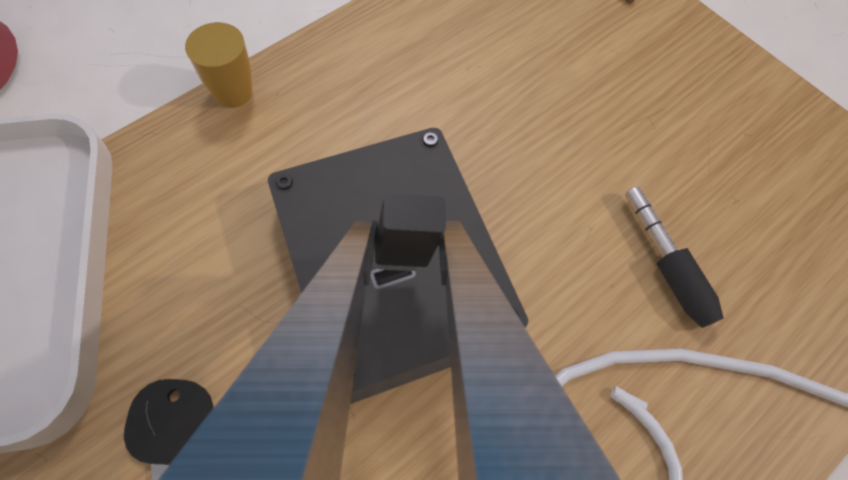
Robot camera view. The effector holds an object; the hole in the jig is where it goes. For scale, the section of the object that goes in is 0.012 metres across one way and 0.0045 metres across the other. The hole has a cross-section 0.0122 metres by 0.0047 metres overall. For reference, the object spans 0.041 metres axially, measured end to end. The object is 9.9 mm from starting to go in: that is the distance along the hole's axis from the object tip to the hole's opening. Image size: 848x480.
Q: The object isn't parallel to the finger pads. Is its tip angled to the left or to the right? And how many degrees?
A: left, 8.0°
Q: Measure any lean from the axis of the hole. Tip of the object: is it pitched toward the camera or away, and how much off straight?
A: Away, 4.2°
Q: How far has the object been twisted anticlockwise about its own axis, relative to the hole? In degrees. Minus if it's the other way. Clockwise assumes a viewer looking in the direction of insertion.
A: -20.5
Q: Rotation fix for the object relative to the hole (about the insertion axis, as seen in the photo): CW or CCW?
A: CCW
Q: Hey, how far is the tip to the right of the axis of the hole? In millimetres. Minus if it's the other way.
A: 2
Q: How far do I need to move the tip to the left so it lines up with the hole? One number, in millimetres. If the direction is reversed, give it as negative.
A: 2
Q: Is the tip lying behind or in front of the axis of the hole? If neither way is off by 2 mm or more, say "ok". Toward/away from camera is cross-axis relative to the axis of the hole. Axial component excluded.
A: ok
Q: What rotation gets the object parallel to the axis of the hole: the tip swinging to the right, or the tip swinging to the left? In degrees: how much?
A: right, 5.5°
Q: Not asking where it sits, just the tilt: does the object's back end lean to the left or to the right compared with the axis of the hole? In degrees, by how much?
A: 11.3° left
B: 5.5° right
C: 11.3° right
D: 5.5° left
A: B
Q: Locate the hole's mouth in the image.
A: (392, 273)
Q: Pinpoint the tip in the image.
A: (397, 263)
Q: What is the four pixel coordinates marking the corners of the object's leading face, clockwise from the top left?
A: (378, 255), (416, 257), (416, 271), (378, 269)
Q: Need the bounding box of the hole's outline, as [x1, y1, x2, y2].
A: [372, 261, 412, 286]
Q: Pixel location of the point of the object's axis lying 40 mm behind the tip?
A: (414, 213)
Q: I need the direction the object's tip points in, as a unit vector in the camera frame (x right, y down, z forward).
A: [-0.14, 0.35, 0.93]
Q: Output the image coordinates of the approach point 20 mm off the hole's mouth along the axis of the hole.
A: (392, 249)
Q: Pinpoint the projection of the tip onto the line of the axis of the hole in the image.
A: (392, 262)
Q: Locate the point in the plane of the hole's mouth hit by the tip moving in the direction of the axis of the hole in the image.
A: (397, 275)
